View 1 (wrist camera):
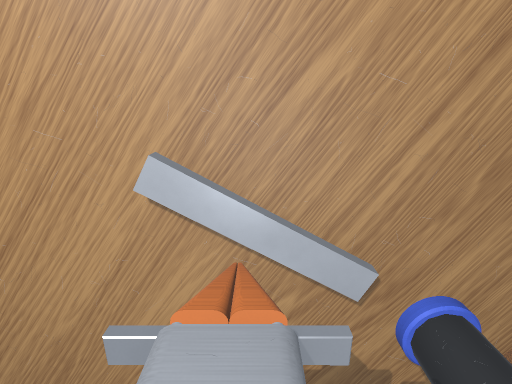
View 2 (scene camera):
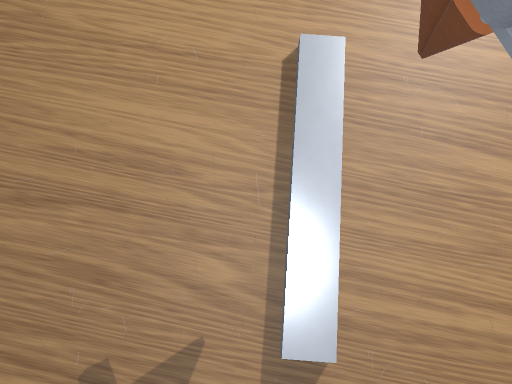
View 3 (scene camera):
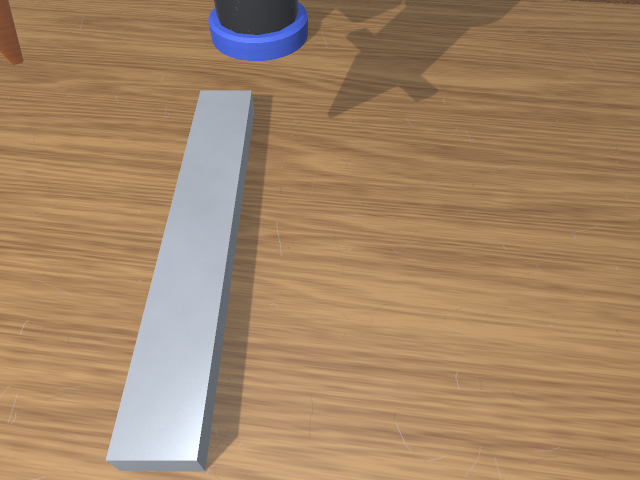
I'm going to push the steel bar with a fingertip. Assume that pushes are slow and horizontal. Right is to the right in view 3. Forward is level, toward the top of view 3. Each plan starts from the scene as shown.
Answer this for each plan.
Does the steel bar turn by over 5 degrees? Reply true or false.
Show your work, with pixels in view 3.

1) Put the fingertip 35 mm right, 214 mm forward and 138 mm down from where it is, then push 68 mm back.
Center of mass: (202, 233)
Path: (238, 66) to (229, 117)
Looking along the push, its line passes 4 mm left of the center of mass.
That leaves almost no lever to turn it.
Answer: false

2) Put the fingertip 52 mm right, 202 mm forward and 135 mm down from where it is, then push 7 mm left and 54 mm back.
Center of mass: (202, 233)
Path: (258, 70) to (242, 112)
Looking along the push, its line passes 1 mm right of the center of mass.
That leaves almost no lever to turn it.
Answer: false
